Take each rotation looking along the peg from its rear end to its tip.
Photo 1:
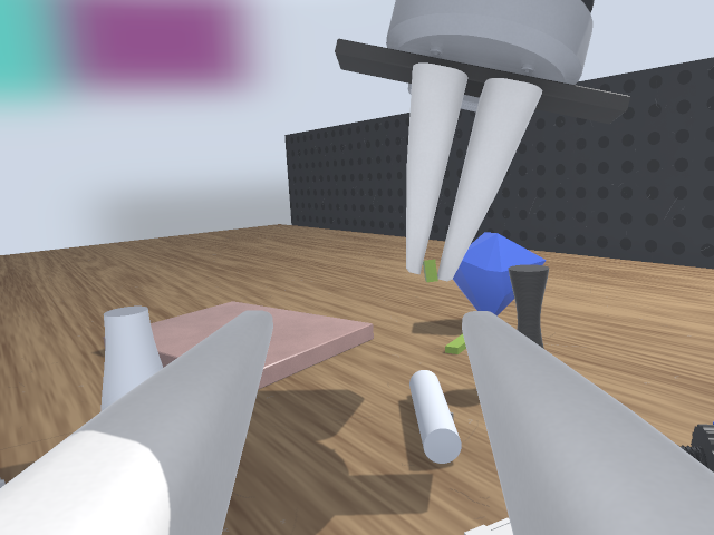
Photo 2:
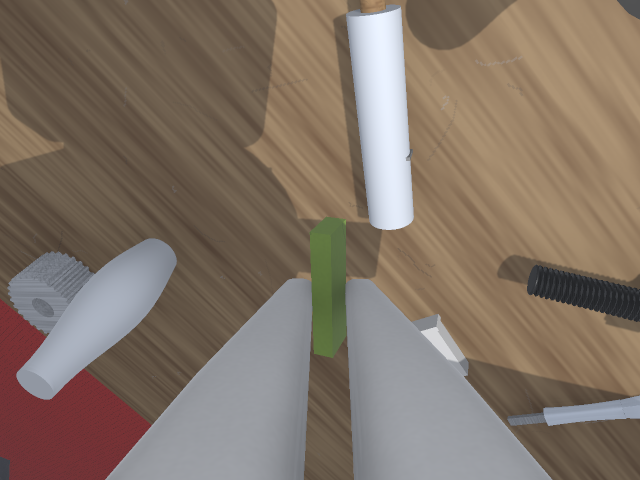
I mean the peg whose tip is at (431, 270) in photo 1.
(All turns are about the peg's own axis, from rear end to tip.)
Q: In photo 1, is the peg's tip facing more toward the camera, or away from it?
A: Toward
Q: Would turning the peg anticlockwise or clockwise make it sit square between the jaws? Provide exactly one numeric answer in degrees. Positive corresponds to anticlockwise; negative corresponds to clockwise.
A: +21
